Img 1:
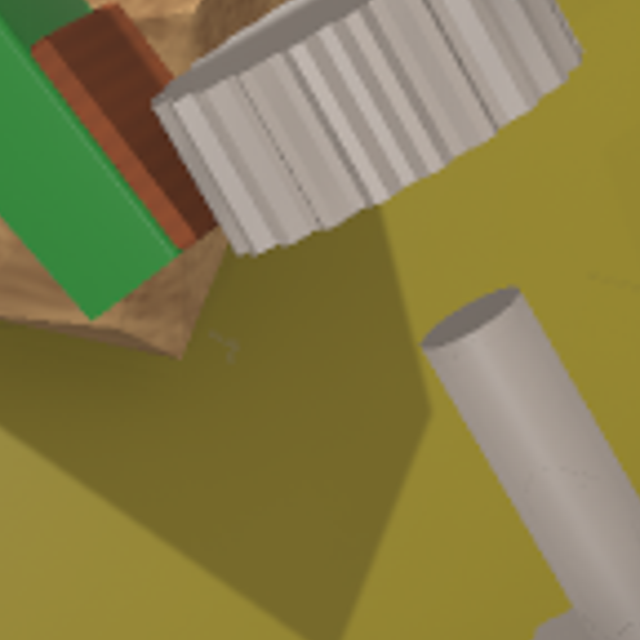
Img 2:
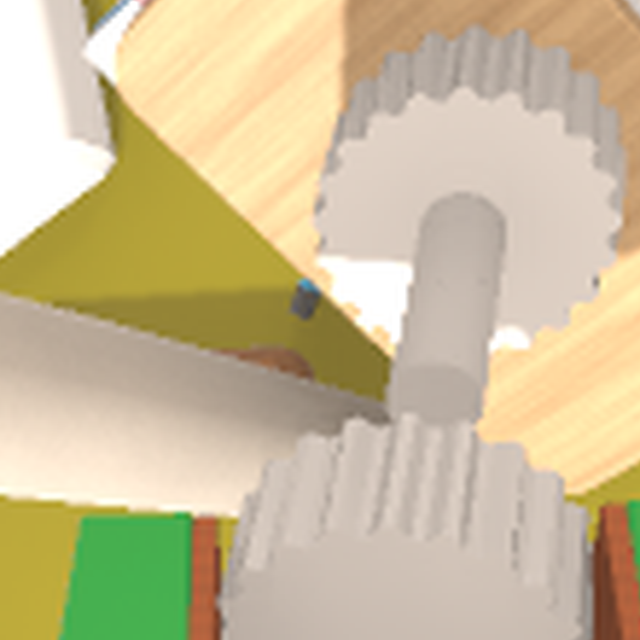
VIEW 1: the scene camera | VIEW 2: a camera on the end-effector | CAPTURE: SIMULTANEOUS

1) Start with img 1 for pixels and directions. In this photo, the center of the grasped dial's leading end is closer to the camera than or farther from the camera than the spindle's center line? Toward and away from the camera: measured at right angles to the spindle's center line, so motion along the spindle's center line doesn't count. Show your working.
Img 1: leading end at (407, 152), spindle at (470, 318)
Img 2: leading end at (412, 551), spindle at (434, 402)
Let g be the gap along the axis, d the offset away from img 1's camera, and s the offset to the right in img 1
s ≈ 2.3 mm
In img 1 it looks 13.9 mm out along the axis: 0.97 g + 0.24 d = 13.9
In img 2 it looks 13.3 mm out along the axis: 0.6 g + 0.75 d + 0.28 s = 13.3
Solving: g = 12.7 mm, d = 6.7 mm
Answer: farther
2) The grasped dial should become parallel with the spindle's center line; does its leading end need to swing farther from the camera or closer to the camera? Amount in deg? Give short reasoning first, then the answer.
If it were straight, the grasped dial would be seen about 79° from end-on
It's seen about 81° from end-on
Its rear end leans 81 - 79 = 2° farther from the camera, so its leading end points closer to the camera
Answer: farther, 2°
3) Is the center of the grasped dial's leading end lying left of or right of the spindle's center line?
right
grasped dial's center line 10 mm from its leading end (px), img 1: (346, 42)
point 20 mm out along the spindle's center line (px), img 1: (343, 100)
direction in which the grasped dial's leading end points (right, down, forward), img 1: [0.50, 0.83, 0.25]
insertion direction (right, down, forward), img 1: [0.51, 0.81, 0.29]
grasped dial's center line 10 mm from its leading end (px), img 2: (399, 632)
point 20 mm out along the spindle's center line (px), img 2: (411, 546)
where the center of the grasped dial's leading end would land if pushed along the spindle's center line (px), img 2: (427, 463)
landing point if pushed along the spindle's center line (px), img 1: (485, 285)
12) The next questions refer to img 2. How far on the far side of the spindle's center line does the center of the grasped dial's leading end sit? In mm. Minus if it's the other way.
7.1
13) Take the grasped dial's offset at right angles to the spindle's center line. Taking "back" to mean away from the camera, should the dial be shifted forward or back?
forward
